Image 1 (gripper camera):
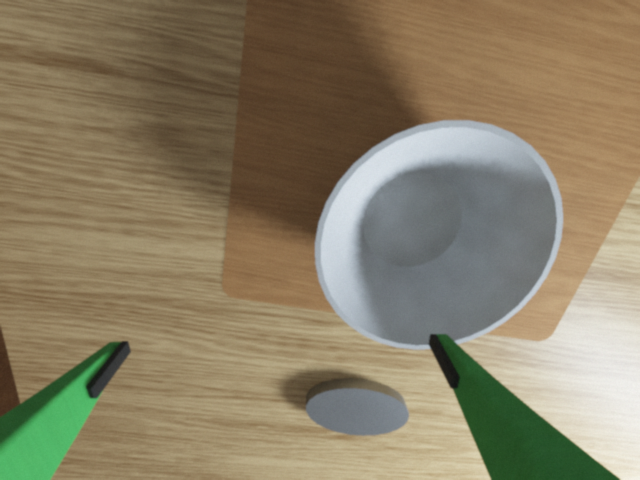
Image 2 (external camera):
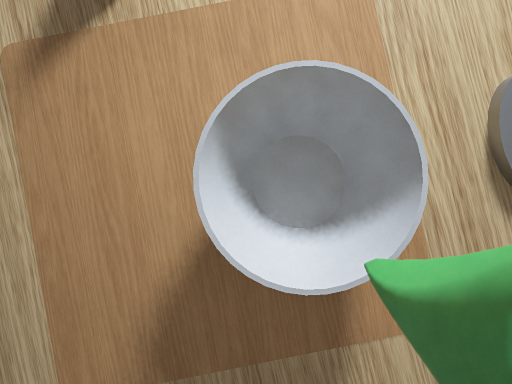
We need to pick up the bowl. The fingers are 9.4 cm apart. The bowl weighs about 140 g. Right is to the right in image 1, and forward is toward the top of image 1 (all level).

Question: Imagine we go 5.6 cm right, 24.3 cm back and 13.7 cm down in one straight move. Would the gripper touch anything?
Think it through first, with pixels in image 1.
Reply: Path of the gripper's tip: (281, 342) to (359, 448)
Height above the table: 14.7 cm to 1.0 cm
Nothing is in the way.
Answer: No
